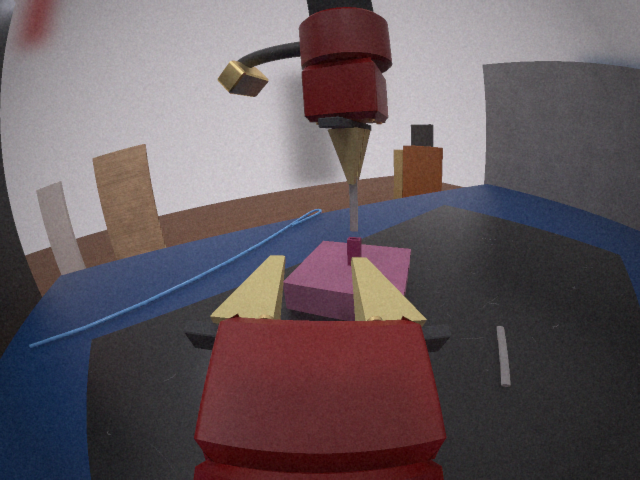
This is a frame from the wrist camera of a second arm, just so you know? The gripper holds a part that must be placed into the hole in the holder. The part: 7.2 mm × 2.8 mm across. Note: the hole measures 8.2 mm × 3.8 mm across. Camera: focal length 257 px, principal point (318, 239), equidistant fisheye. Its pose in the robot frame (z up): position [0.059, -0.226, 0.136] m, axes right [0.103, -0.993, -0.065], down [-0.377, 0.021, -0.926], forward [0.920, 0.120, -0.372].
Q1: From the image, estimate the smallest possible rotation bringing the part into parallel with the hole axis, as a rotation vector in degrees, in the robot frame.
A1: [0, 0, 0]
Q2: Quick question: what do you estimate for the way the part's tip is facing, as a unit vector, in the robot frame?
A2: [0.01, 0.00, -1.00]
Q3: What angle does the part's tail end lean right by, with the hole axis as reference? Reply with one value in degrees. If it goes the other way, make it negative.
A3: 0
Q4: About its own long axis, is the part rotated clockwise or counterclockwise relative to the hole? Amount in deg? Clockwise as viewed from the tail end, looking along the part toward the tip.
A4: Hard to tell from this view: probably between 20° clockwise and 36° counterclockwise. I'd look again from closer, or from another side.
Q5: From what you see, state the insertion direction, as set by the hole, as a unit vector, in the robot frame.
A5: [0.00, 0.00, -1.00]
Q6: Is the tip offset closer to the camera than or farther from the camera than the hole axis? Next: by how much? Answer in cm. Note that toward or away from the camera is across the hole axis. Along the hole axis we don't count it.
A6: Can't tell exactly from this view: probably between 0.7 cm closer and 0.3 cm farther. I'd look again from closer, or from another side.
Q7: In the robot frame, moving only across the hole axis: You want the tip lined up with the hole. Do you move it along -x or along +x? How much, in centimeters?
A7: Can't tell exactly from this view: probably between 0.7 cm -x and 0.4 cm +x. I'd look again from closer, or from another side.
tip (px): (354, 230)
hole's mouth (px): (354, 238)
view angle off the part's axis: 69°
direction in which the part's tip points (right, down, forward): [0.06, 0.92, 0.38]
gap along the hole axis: 0.7 cm
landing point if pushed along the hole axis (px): (354, 238)
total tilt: 0°
